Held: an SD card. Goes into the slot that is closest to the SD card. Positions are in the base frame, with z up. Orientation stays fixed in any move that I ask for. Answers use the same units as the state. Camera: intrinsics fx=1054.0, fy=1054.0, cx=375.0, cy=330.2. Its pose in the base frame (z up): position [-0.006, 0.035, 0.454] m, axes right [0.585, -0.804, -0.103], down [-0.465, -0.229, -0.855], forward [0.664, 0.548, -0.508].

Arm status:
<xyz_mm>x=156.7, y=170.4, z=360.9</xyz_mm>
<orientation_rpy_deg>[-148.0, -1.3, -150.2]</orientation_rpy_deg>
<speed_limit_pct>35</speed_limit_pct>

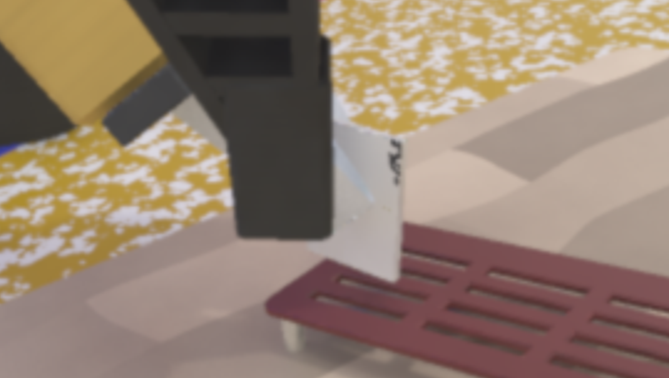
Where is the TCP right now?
x=156.7, y=170.4, z=360.9

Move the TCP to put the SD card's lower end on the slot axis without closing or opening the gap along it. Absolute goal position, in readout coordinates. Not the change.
x=156.7, y=170.4, z=360.9

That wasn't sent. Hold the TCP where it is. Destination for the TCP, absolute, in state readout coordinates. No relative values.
x=156.7, y=170.4, z=360.9

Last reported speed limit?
35%
